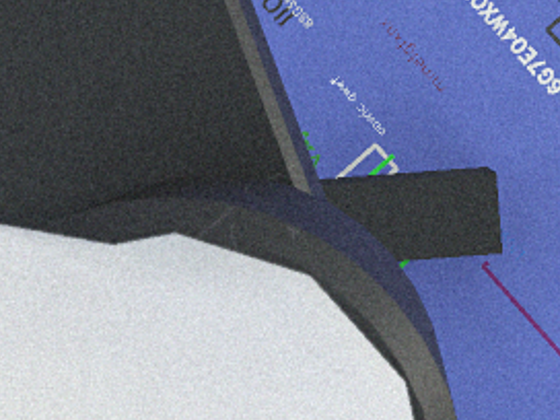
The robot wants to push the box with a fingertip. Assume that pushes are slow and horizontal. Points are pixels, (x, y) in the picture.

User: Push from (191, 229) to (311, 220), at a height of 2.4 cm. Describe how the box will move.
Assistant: It slides along with almost no turn.
